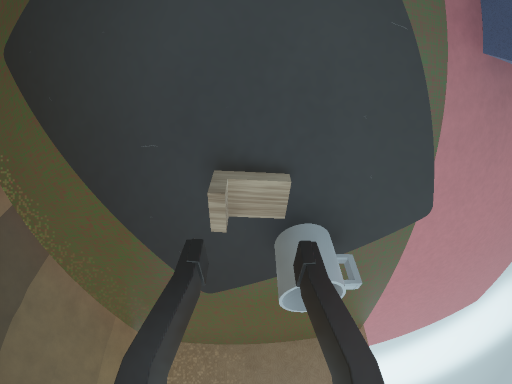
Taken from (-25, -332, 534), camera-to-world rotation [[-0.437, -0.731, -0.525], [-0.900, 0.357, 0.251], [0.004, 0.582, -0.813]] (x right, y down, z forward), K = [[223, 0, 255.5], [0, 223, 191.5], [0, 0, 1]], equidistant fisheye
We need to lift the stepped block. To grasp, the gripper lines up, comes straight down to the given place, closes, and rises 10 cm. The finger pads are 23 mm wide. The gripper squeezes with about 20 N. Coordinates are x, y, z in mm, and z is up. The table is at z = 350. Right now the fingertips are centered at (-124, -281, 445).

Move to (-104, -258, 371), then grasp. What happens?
It's held firmly, and lifts cleanly.

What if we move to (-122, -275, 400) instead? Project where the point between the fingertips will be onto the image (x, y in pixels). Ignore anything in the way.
(243, 209)
